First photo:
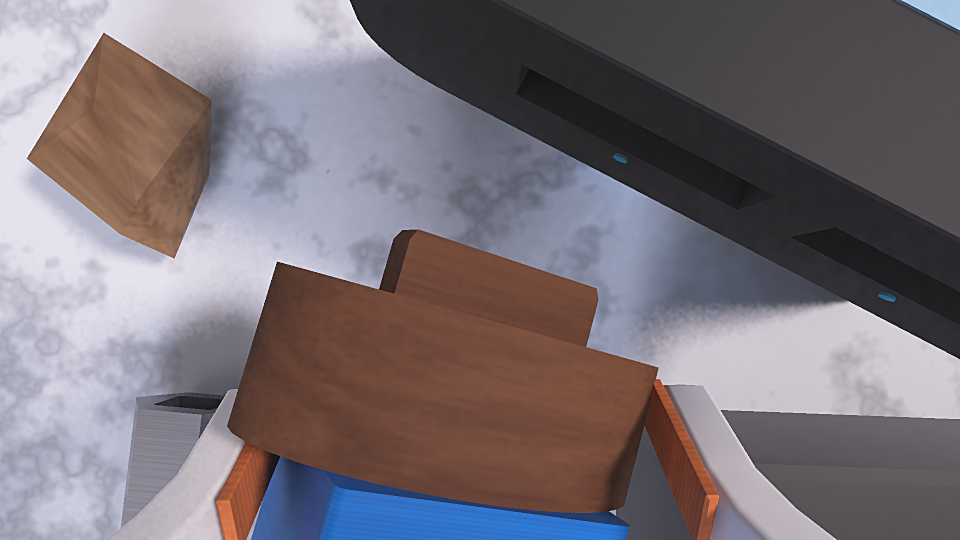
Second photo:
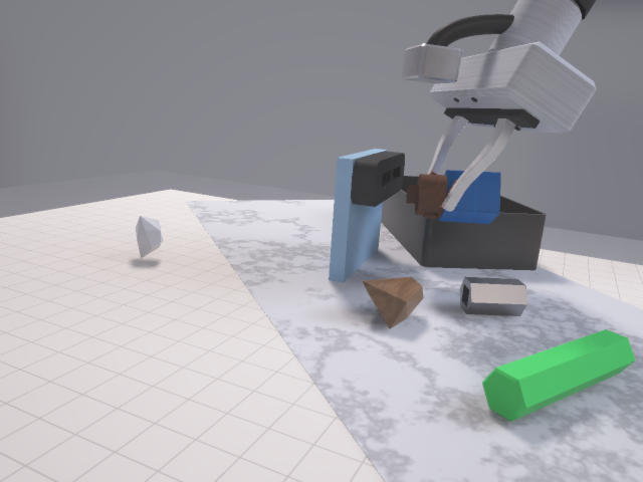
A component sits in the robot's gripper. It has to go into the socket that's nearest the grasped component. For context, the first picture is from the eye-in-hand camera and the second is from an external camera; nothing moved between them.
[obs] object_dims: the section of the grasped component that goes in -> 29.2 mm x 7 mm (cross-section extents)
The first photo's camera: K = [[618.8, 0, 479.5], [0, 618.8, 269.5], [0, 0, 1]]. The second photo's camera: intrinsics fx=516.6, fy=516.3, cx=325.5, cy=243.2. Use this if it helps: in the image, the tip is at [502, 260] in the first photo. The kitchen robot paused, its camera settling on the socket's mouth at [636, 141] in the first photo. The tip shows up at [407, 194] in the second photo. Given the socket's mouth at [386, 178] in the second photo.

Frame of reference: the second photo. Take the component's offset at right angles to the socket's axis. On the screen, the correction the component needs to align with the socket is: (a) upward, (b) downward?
(a) upward
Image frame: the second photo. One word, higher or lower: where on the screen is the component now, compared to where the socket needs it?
lower
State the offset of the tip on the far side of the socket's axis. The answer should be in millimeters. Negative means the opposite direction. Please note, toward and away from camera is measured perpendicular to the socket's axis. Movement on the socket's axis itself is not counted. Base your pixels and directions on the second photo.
-6.1
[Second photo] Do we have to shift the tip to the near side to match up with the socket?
No
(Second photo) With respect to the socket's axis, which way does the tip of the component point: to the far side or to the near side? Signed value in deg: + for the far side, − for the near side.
-12
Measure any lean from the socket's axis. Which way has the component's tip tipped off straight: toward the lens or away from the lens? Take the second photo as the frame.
Toward the lens, by 12°.
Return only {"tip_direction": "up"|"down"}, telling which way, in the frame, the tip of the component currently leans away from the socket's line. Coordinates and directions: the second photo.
{"tip_direction": "down"}
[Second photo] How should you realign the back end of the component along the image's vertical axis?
Tilt it down
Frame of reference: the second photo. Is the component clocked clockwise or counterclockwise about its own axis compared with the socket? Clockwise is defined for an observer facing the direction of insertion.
Clockwise
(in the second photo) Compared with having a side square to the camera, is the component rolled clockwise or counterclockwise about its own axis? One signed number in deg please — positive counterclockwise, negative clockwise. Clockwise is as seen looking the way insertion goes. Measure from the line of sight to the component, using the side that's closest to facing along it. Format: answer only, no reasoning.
-16
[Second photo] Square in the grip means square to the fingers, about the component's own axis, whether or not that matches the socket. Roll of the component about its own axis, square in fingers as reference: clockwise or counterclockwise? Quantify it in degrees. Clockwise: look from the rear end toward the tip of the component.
25° clockwise
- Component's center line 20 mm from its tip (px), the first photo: [463, 402]
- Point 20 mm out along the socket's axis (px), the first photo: [561, 287]
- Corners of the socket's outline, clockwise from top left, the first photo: [521, 64], [776, 196], [737, 209], [515, 94]
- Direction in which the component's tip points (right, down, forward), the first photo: [0.27, -0.96, 0.08]
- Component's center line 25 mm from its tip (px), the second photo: [438, 196]
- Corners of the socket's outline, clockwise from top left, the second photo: [382, 173], [391, 169], [390, 181], [381, 186]
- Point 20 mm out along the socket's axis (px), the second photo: [410, 180]
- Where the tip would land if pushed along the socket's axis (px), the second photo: [383, 191]
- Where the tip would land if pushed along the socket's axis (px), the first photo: [568, 135]
